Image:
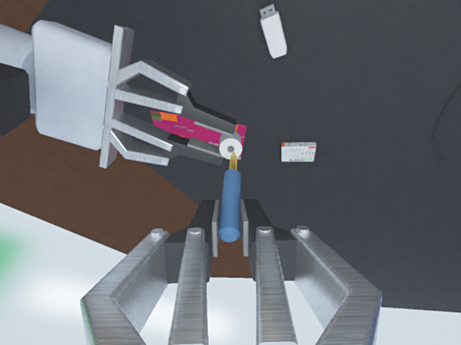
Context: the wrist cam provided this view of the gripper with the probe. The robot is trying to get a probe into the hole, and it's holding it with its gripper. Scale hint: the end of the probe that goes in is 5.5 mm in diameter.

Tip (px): (234, 151)
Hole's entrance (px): (230, 149)
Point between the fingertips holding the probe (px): (229, 213)
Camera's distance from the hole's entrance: 19.1 cm
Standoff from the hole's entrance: 0.001 m
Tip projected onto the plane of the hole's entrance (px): (233, 151)
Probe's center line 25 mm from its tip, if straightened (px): (234, 165)
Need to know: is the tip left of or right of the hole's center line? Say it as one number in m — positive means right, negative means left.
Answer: 0.003
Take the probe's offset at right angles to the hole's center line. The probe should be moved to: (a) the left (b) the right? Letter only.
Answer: a
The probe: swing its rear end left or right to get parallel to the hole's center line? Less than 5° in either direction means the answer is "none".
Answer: none
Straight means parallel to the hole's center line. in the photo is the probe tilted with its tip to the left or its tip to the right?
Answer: right
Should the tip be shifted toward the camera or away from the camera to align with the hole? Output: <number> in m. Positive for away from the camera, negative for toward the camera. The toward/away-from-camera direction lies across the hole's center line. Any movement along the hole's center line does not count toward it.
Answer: -0.002
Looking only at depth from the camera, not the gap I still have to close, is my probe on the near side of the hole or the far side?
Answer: It's on the far side.
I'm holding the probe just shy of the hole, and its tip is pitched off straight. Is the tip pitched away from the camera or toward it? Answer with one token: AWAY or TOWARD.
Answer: TOWARD
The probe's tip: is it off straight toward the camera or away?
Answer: Toward, by 8.1°.
